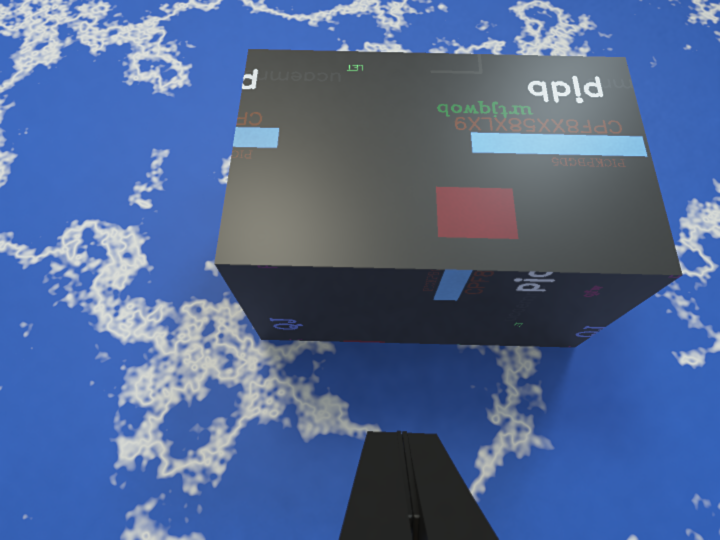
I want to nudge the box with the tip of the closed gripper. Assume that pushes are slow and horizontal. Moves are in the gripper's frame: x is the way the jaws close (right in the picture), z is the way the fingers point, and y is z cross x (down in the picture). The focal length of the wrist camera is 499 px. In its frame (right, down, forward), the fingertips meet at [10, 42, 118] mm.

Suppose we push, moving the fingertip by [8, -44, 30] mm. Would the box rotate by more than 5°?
No
